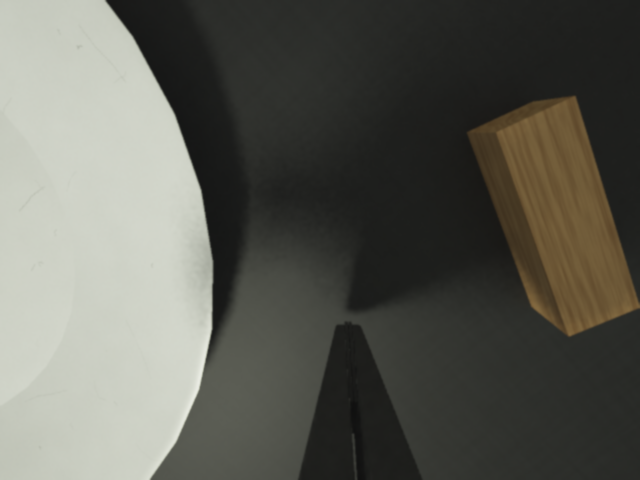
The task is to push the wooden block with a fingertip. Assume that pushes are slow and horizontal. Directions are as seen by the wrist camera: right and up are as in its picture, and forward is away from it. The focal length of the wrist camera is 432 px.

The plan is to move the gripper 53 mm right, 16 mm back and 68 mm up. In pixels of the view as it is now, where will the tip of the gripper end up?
(552, 91)

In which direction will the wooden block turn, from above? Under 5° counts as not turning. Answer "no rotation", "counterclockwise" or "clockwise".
clockwise
